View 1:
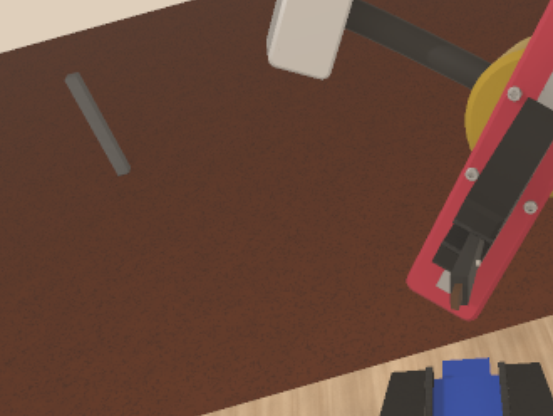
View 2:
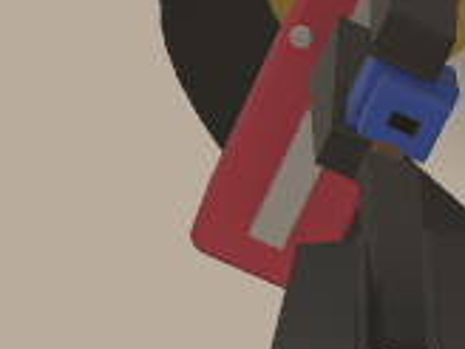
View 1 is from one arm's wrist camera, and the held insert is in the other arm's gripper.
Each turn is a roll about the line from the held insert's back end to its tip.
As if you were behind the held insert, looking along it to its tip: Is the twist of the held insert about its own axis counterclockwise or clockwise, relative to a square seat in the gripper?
clockwise
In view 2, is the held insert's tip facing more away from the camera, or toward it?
away
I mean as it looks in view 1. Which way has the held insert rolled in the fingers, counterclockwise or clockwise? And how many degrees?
26° counterclockwise
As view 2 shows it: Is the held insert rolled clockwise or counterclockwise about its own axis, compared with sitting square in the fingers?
clockwise
